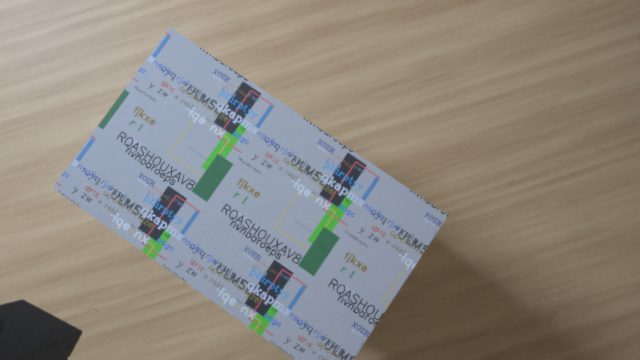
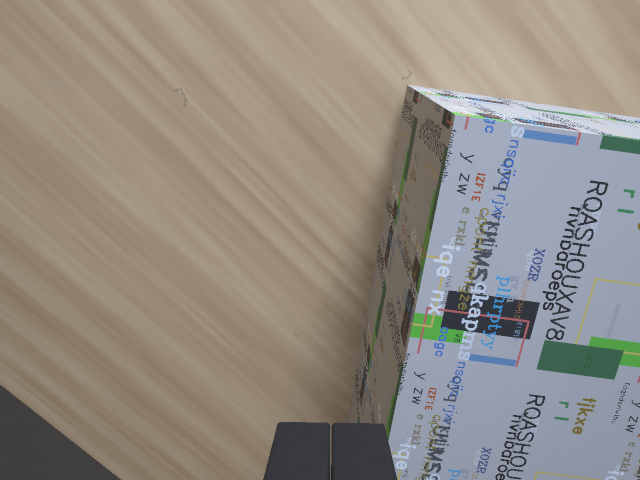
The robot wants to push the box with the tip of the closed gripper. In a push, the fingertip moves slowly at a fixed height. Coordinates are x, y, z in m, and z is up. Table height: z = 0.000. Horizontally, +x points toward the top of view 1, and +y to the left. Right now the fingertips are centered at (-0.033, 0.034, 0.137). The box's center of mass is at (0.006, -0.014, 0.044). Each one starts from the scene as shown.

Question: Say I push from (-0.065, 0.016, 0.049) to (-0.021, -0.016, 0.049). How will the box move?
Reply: It slides, and turns counterclockwise by about 15° (seen from above).

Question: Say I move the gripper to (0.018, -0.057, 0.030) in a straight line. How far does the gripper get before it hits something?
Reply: About 0.071 m

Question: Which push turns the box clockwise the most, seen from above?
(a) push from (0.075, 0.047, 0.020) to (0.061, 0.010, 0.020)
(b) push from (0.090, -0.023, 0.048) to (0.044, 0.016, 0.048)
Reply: (a)

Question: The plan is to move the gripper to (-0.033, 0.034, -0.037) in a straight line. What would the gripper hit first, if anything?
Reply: The box

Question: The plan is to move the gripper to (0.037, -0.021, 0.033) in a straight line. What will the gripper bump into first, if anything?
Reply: The box

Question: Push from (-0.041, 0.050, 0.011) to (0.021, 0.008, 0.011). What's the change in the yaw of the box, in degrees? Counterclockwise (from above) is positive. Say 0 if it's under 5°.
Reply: -36

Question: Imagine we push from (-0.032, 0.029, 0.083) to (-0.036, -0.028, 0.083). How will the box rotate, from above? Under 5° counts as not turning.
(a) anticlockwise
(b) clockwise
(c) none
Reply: a
